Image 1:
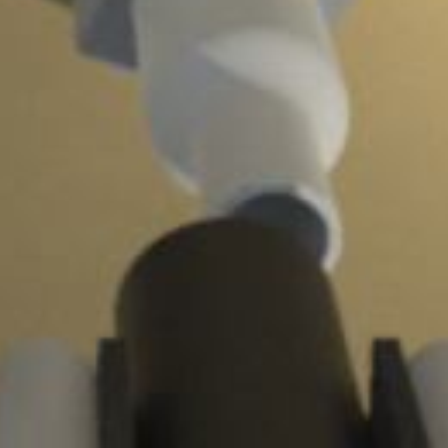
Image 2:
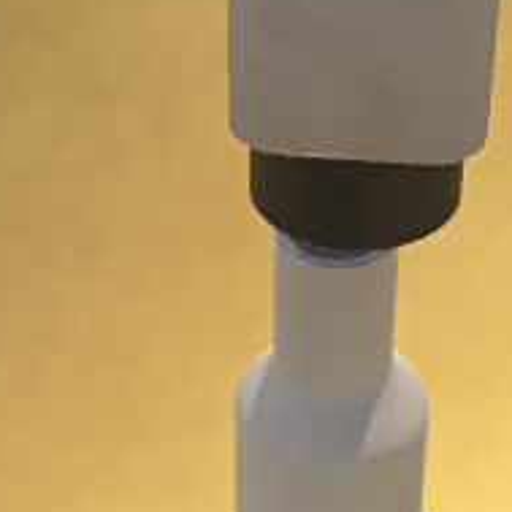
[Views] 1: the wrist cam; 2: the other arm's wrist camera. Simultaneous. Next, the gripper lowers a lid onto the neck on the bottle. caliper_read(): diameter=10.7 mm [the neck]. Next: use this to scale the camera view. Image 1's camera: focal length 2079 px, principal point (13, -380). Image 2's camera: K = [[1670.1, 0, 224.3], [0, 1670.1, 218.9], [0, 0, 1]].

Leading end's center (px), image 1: (224, 312)
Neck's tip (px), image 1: (274, 241)
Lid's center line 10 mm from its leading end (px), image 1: (238, 396)
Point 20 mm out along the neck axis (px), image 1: (308, 402)
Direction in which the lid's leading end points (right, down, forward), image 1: [0.00, -0.27, 0.96]
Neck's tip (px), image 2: (337, 228)
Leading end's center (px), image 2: (354, 190)
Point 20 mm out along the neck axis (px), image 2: (343, 18)
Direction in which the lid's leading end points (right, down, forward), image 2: [0.01, 0.82, 0.58]
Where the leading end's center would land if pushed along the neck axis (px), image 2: (351, 262)
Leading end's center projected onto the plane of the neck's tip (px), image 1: (215, 259)
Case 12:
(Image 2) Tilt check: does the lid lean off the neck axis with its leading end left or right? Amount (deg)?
0.0°
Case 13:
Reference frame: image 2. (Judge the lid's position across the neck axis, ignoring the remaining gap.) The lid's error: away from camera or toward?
Toward the camera.
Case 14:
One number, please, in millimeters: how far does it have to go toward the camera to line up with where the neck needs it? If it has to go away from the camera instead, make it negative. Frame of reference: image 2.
-4.7 mm
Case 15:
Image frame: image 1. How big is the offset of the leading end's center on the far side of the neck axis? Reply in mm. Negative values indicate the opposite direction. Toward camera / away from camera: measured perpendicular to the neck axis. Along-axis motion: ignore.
0.7
